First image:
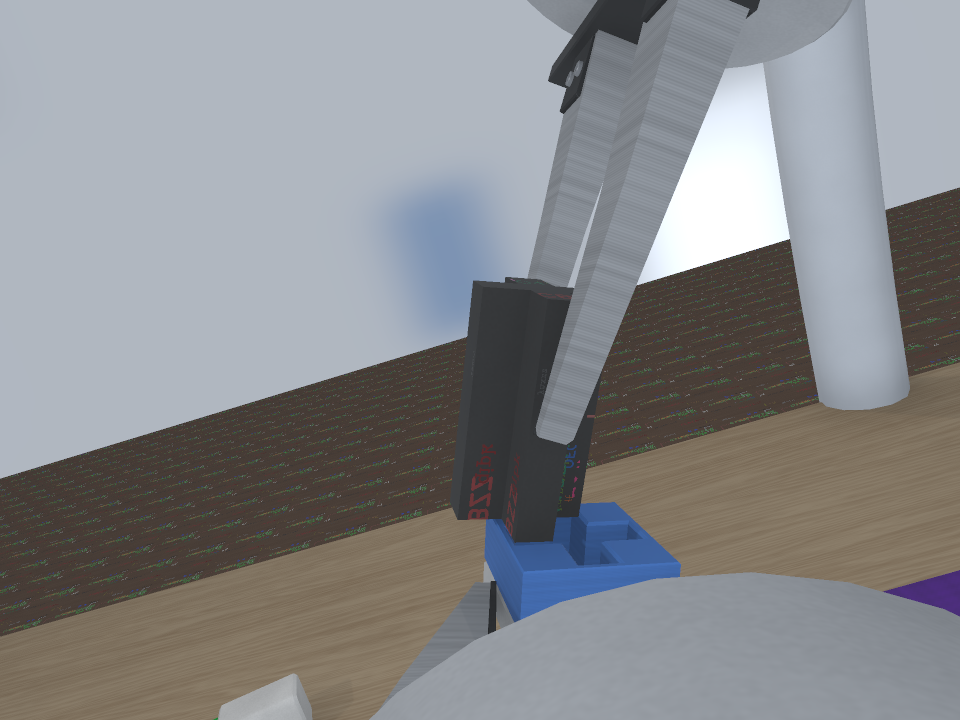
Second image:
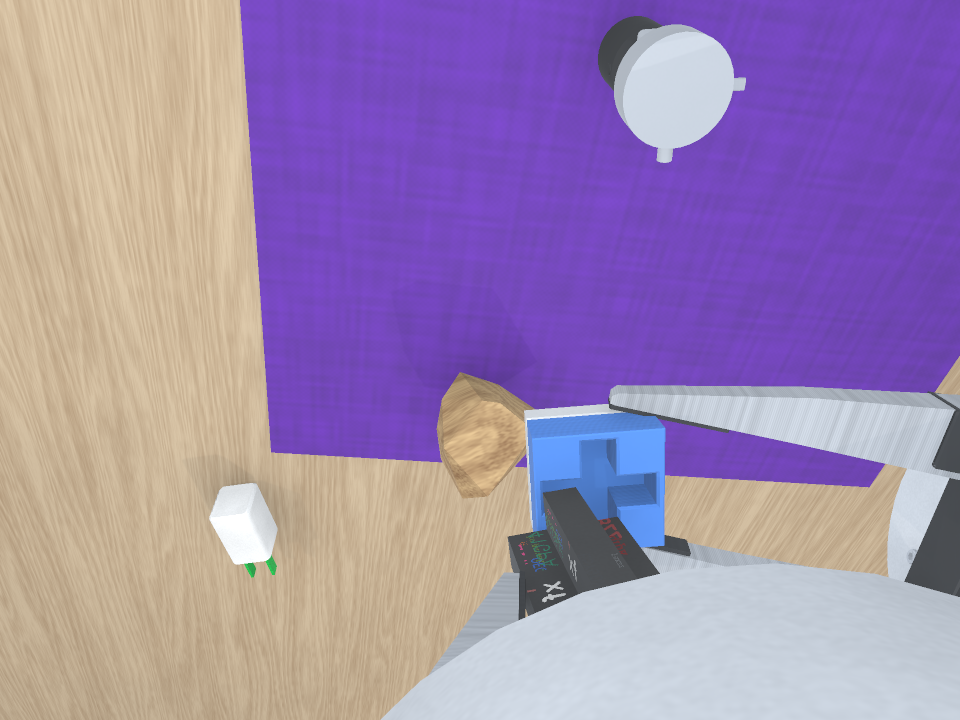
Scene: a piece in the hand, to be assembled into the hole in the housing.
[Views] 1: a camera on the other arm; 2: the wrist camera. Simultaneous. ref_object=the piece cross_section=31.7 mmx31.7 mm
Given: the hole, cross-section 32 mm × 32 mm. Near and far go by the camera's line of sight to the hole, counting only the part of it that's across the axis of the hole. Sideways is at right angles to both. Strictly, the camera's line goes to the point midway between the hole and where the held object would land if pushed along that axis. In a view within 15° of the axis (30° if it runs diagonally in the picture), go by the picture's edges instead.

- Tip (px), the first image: (514, 509)
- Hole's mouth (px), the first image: (575, 532)
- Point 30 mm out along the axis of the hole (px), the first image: (583, 412)
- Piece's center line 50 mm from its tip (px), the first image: (539, 317)
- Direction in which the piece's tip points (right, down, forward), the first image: [-0.11, 0.96, 0.25]
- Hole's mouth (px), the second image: (600, 494)
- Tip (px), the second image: (564, 541)
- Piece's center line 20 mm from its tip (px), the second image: (584, 580)
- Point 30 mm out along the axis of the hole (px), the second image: (627, 554)
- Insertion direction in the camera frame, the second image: [-0.03, -0.28, 0.96]
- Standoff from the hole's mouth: 2 mm
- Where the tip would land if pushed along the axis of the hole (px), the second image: (563, 537)
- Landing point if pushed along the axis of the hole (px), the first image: (513, 516)

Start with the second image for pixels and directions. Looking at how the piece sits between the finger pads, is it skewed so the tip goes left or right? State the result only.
Left

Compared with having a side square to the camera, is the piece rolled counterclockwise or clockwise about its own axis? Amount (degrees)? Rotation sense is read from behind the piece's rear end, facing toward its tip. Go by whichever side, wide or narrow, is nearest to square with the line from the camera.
Clockwise, 20°

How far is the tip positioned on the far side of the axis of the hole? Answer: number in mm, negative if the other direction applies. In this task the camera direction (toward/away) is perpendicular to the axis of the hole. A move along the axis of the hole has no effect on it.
9

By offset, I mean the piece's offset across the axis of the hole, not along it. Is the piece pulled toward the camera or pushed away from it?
pushed

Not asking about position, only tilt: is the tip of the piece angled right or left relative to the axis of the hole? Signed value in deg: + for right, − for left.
-6

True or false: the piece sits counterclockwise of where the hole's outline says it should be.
True.

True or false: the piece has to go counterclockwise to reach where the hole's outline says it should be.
False.

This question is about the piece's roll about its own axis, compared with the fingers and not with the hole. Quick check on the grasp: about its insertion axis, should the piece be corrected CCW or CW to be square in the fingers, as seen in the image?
CW

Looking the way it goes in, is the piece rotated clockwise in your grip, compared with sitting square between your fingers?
No
